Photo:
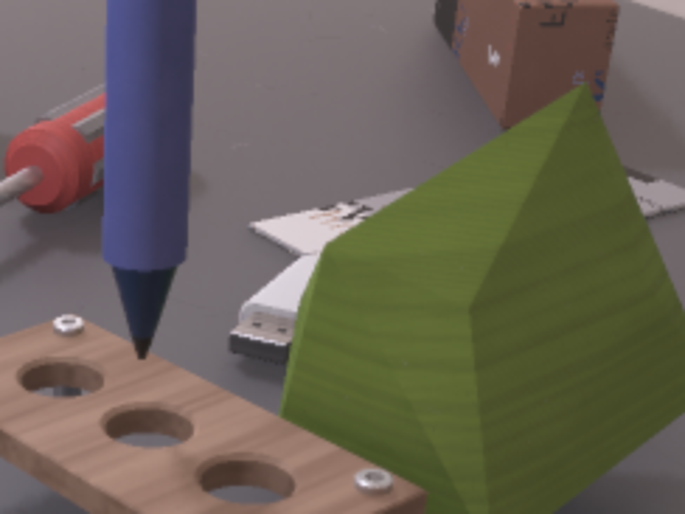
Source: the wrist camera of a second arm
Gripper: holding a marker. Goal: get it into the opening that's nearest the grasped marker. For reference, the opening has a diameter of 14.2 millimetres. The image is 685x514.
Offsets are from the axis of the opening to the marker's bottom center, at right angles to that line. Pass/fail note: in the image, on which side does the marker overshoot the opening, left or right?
Left
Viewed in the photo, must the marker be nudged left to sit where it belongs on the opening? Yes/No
No
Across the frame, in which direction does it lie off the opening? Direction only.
left
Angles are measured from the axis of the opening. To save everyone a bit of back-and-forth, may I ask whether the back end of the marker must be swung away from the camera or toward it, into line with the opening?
Toward
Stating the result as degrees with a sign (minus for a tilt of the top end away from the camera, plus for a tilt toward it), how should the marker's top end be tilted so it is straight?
+3°
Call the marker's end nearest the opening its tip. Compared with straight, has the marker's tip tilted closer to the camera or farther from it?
Closer to the camera.
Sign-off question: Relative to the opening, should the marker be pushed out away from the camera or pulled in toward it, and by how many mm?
In toward the camera, 4.4 mm
